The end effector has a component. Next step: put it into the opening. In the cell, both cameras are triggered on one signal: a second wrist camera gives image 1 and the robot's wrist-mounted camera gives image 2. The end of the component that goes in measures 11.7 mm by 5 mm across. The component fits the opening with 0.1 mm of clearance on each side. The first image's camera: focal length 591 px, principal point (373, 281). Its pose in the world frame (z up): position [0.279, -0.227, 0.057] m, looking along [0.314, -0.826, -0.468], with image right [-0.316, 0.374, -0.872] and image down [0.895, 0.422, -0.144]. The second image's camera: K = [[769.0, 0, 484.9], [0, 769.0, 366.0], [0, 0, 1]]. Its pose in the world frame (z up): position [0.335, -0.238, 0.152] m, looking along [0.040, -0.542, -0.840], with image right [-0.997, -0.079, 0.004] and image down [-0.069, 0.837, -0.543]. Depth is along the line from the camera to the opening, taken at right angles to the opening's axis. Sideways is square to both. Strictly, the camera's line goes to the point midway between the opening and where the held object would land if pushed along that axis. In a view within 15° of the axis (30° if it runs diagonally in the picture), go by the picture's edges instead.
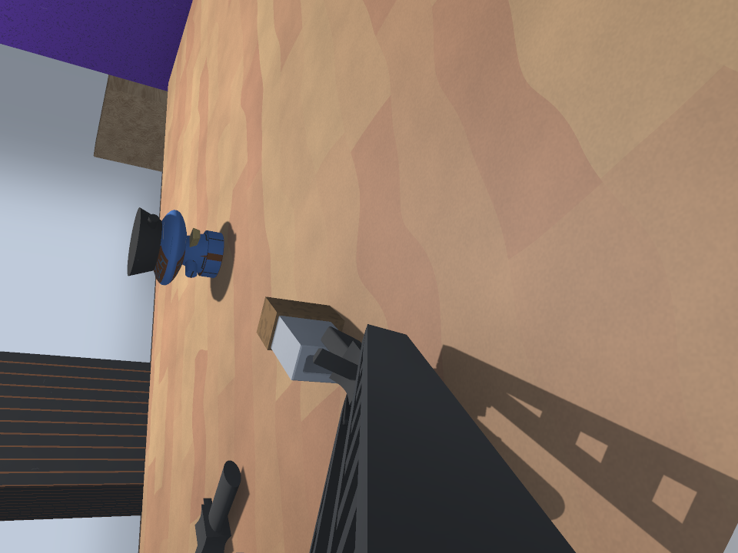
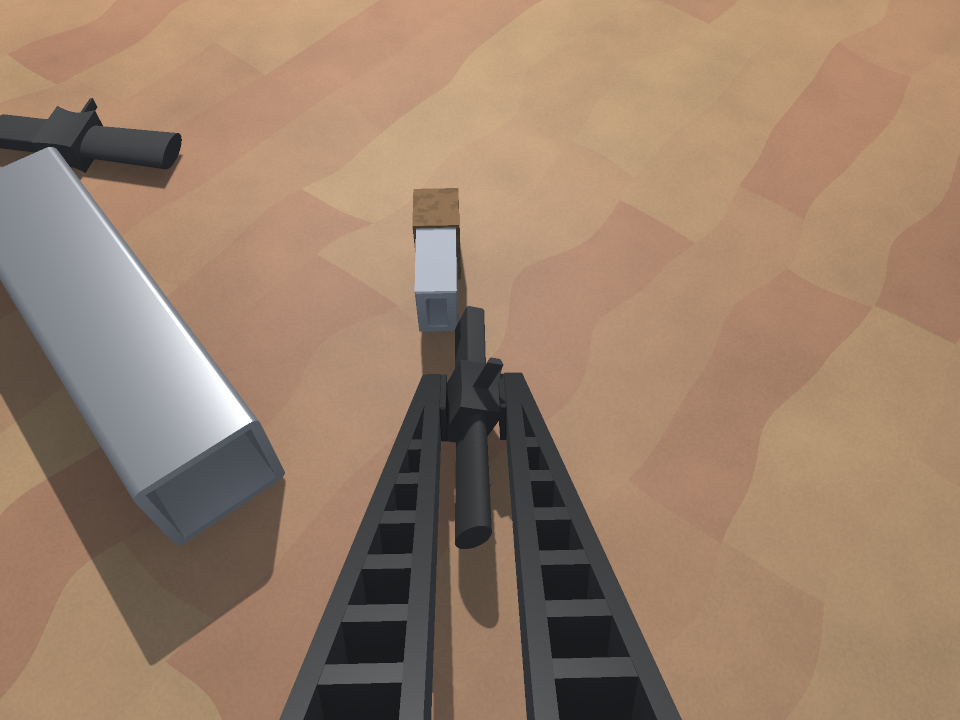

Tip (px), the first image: (340, 340)
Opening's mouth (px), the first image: (325, 365)
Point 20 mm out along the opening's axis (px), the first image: (351, 400)
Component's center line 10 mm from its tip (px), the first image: (353, 355)
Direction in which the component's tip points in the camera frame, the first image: [-0.41, -0.33, 0.85]
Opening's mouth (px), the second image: (437, 313)
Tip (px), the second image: (469, 319)
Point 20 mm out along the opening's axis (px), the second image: (437, 376)
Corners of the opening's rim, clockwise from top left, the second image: (426, 299), (446, 298), (448, 325), (428, 326)
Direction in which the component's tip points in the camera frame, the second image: [-0.03, -0.84, 0.54]
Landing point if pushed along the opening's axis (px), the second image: (469, 316)
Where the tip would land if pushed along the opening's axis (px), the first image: (339, 339)
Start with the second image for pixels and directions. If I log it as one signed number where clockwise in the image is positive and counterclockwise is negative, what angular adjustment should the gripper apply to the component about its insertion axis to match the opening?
-18°
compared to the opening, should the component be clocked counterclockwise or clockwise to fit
counterclockwise
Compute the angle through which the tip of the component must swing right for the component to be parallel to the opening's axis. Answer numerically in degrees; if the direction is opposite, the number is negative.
0
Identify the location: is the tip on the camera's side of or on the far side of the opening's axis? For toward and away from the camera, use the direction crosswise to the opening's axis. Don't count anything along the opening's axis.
Far side
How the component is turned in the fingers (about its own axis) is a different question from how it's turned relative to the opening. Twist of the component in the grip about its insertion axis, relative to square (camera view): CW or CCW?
CW
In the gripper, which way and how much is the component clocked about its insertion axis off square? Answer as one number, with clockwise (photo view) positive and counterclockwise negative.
18°
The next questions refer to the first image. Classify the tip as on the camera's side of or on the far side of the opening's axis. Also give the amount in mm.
Camera's side, 3.9 mm
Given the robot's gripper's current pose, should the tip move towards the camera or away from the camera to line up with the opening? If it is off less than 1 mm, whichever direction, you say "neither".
Away
